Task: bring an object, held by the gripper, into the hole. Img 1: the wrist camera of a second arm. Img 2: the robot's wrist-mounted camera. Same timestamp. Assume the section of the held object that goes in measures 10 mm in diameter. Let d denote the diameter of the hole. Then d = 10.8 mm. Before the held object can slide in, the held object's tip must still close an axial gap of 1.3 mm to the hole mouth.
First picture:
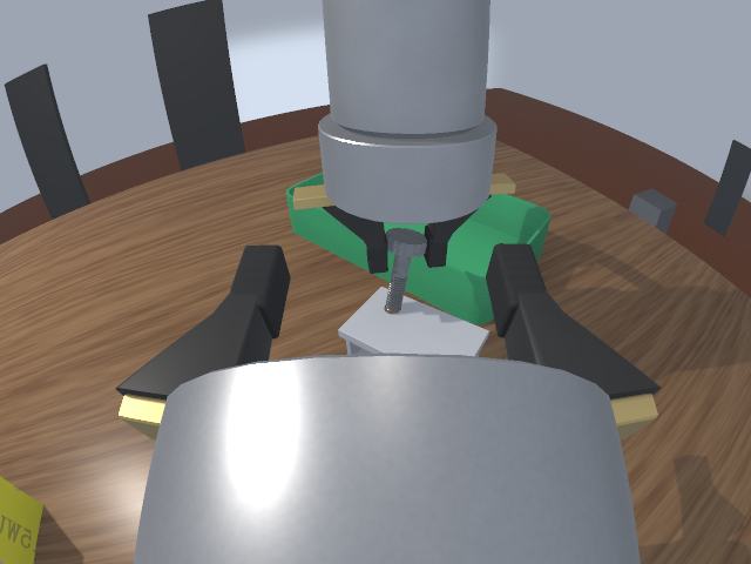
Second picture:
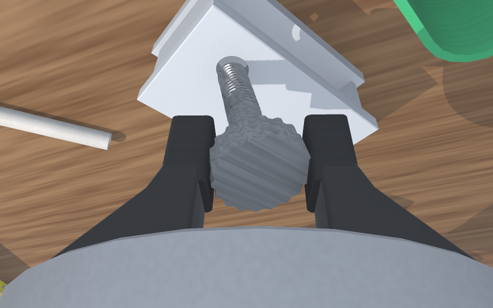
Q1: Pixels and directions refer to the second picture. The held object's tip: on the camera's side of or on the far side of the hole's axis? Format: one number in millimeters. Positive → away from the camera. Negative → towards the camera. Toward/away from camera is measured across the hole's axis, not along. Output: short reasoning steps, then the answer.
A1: The second picture: tip at (232, 75), hole at (232, 69)
The first picture: tip at (392, 308), hole at (392, 308)
Let g be the gap along the axis, d the offset away from the second picture's camera, and s the offset to the right in the second picture
s ≈ 0.1 mm
In the second picture it looks 1.8 mm out along the axis: 0.6 g + 0.8 d = 1.8
In the first picture it looks 0.1 mm out along the axis: 0.72 g - 0.69 d + 0.03 s = 0.1
Solving: g = 1.3 mm, d = 1.3 mm
Answer: 1.3
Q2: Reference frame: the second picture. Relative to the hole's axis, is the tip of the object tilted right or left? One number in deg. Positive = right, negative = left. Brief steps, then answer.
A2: Tip at (232, 75)
30 mm back along its center line: (248, 128)
If it were straight, that would be at (227, 143)
The difference has a component of 19.1 px right
At about 3.65 px/mm, that's 19.1 / 3.65 = 5.2 mm
Its back end leans asin(5.2 / 30) = 10° that way, so its tip points left
Answer: -10
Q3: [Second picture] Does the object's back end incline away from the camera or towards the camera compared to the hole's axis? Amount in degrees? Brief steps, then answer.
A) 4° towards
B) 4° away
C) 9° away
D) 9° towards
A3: If it were straight, the object would be seen about 38° from end-on
It's seen about 29° from end-on
Its back end leans 38 - 29 = 9° towards the camera, so its tip points away from the camera
Answer: D
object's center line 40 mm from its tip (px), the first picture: (404, 250)
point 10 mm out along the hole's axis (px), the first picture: (392, 296)
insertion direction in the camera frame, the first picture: [0.03, 0.77, 0.64]
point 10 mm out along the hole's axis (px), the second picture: (231, 89)
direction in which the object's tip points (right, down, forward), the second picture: [-0.17, -0.64, 0.75]
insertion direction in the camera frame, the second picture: [0.02, -0.76, 0.65]
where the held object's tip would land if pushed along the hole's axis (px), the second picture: (232, 72)
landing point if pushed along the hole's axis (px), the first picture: (392, 309)
